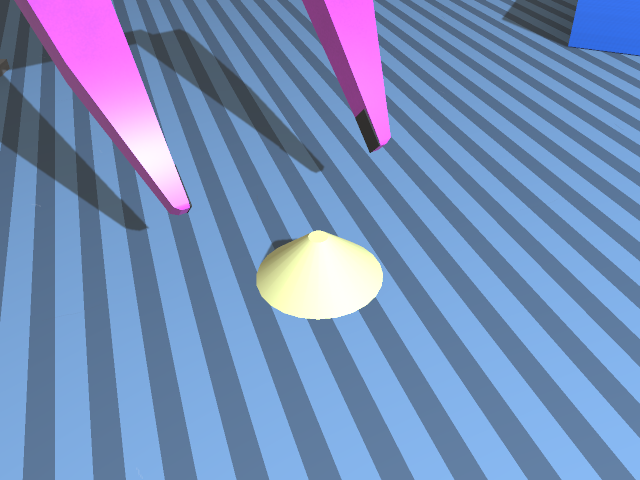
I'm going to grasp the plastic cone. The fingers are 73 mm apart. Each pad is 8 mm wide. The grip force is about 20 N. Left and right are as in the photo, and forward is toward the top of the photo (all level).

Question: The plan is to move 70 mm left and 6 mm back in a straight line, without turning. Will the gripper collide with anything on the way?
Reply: No.
